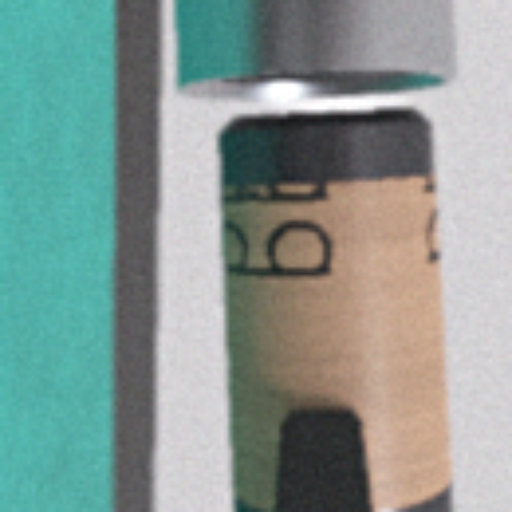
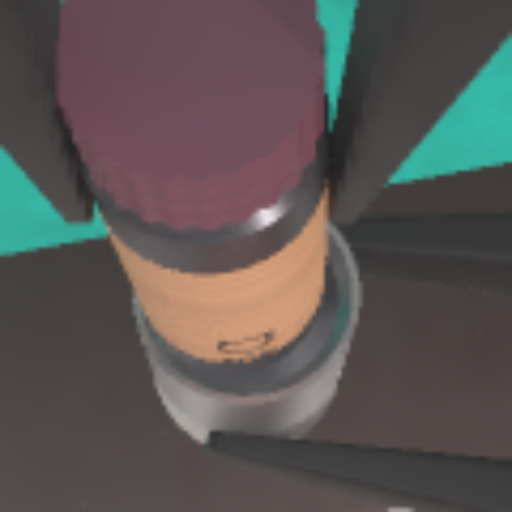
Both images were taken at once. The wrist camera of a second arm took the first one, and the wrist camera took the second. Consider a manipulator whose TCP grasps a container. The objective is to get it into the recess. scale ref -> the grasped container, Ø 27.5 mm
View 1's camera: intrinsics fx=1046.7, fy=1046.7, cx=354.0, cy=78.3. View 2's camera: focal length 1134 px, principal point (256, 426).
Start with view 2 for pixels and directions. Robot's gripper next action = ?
Tilt the container's back end 3° right, pivoting on its leading end. Move the container 2.0 mm right. Then slide it straight in.
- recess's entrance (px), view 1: (318, 87)
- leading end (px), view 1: (324, 112)
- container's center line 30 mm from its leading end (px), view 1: (336, 350)
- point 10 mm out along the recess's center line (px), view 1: (321, 166)
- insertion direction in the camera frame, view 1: [-0.05, -0.99, 0.11]
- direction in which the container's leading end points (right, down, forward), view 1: [-0.05, -1.00, 0.06]
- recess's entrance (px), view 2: (246, 293)
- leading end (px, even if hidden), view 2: (233, 289)
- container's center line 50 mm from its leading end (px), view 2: (205, 143)
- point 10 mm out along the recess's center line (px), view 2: (246, 271)
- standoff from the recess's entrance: 3.0 mm
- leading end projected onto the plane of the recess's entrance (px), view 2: (233, 296)
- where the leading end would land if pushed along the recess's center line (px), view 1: (323, 88)

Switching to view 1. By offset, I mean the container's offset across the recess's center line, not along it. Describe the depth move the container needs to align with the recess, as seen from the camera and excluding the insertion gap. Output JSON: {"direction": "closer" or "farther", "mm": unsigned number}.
{"direction": "closer", "mm": 2.0}
